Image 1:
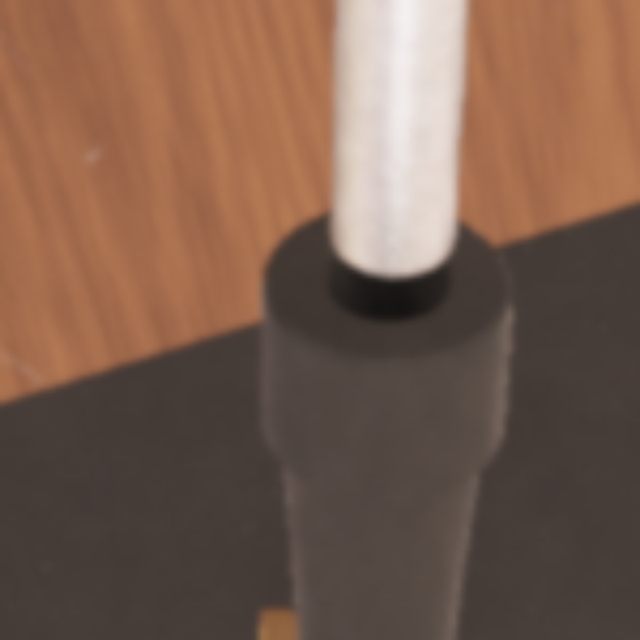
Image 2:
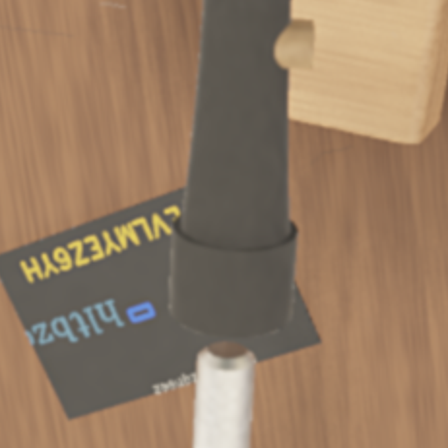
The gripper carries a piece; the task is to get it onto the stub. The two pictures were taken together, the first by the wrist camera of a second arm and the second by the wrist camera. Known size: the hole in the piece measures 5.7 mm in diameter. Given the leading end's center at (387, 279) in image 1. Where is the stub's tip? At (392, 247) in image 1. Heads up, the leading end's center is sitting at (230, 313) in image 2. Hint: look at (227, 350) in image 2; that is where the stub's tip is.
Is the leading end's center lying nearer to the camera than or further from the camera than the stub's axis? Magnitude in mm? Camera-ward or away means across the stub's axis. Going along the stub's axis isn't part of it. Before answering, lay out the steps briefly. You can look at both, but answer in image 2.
Image 2: leading end at (230, 313), stub at (227, 350)
Image 1: leading end at (387, 279), stub at (392, 247)
Let g be the gap along the axis, d the offset away from image 2's camera, and s the offset to the right in image 2
s ≈ 0.1 mm
In image 2 it looks 3.4 mm out along the axis: 0.9 g + 0.43 d = 3.4
In image 1 it looks 1.4 mm out along the axis: 0.75 g - 0.66 d = 1.4
Solving: g = 3.1 mm, d = 1.4 mm
So: Further, 1.4 mm
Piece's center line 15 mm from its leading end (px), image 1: (379, 520)
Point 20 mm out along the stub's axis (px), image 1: (379, 564)
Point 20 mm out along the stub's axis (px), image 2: (239, 138)
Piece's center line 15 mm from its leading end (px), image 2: (239, 155)
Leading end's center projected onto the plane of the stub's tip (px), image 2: (228, 344)
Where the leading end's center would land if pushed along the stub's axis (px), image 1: (389, 226)
